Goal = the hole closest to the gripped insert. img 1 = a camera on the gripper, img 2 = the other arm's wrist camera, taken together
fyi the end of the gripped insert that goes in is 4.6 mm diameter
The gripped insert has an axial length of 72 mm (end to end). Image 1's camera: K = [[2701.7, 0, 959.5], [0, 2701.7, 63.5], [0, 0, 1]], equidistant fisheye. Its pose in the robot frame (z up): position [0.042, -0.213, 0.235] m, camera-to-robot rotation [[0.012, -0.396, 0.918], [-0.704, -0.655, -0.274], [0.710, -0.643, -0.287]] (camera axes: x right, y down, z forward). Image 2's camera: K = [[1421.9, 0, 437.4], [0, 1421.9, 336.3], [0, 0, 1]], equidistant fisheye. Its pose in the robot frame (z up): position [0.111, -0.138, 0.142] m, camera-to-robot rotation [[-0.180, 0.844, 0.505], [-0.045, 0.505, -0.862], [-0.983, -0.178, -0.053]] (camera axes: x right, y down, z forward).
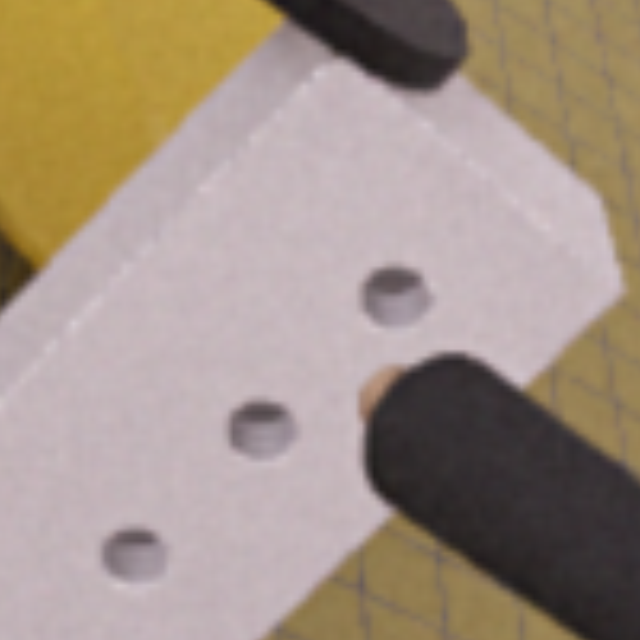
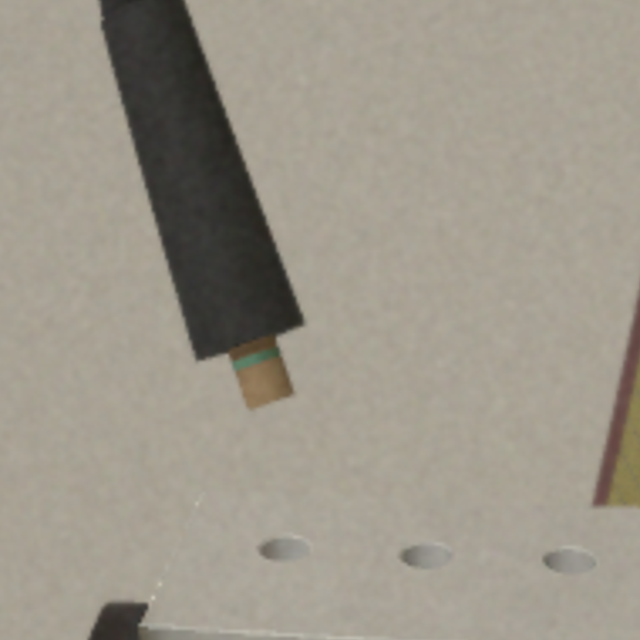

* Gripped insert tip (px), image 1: (387, 397)
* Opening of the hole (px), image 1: (395, 300)
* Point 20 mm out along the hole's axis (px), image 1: (409, 446)
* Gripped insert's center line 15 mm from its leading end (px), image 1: (519, 494)
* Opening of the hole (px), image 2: (285, 547)
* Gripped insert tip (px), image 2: (271, 402)
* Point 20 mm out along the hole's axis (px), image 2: (276, 358)
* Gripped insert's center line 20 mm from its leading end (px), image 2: (202, 198)
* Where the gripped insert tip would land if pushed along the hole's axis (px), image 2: (279, 557)
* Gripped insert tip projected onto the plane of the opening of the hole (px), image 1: (377, 281)
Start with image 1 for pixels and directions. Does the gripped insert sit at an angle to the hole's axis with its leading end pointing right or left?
Left
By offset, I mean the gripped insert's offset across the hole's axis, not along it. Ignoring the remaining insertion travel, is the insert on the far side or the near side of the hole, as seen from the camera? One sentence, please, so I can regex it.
It is on the near side.
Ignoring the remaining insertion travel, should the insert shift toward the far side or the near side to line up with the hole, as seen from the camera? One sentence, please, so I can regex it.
It should shift toward the far side.
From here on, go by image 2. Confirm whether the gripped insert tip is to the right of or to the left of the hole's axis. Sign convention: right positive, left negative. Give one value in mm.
-0.6
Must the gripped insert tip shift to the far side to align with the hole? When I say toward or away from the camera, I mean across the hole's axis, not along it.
Yes
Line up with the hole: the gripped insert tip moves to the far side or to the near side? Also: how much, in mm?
1.8 mm to the far side
